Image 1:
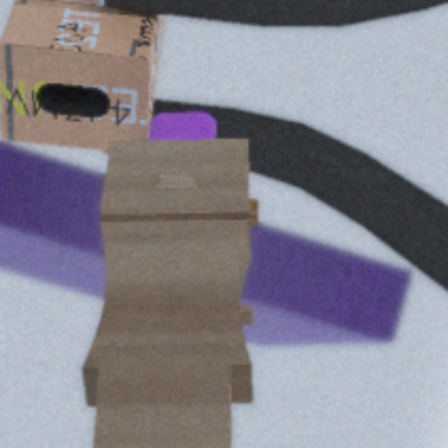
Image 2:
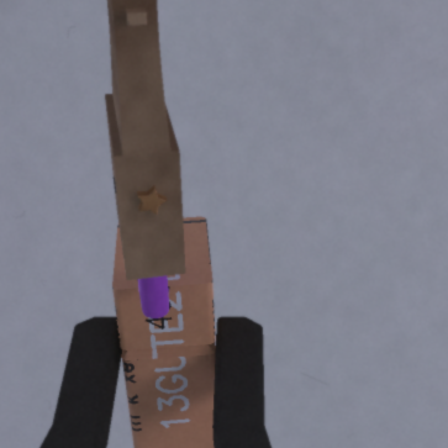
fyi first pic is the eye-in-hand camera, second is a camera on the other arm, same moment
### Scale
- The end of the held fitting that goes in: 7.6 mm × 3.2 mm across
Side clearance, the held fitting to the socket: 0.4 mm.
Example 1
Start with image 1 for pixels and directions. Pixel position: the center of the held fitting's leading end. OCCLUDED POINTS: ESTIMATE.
(182, 124)
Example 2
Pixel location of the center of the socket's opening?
(73, 100)
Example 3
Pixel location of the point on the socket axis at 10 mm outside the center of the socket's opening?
(61, 147)
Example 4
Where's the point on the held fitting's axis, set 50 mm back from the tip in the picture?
(166, 421)
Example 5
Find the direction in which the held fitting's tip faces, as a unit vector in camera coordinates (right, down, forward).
[-0.04, -0.65, 0.76]
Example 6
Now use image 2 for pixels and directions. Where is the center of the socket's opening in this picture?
(162, 250)
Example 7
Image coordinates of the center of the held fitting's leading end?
(153, 299)
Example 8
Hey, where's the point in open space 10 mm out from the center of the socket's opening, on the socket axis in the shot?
(156, 182)
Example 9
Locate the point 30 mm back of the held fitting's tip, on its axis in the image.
(134, 51)
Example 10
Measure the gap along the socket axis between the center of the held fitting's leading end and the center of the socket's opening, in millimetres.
1.0 mm
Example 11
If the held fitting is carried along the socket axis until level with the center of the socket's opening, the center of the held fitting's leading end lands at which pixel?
(154, 306)
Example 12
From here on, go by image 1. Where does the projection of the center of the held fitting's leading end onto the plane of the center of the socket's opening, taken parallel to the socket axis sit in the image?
(183, 119)
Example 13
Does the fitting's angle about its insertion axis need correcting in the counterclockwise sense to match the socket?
No.
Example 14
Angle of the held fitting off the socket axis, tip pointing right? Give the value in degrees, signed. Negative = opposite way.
-2
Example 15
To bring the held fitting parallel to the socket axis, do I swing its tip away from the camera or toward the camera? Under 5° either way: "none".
none
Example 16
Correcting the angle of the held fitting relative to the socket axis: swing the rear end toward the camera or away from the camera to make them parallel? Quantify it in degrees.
Away, 1°
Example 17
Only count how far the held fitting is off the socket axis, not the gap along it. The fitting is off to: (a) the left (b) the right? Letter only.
b
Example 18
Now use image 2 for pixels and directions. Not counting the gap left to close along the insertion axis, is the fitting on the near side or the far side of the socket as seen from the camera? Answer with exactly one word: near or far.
near
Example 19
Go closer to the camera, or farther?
Farther.
